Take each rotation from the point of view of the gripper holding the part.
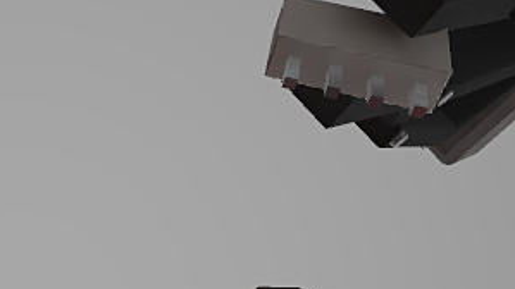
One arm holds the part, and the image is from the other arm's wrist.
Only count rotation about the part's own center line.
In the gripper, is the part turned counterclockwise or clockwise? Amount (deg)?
clockwise, 20°
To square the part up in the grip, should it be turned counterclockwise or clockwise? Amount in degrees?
counterclockwise, 20°
